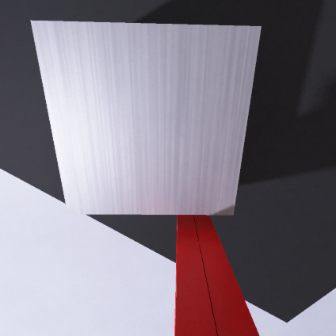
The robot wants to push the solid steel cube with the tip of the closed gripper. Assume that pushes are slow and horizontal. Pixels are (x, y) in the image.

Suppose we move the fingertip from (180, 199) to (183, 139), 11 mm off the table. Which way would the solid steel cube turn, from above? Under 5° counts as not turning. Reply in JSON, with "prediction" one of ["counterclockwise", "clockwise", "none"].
{"prediction": "counterclockwise"}
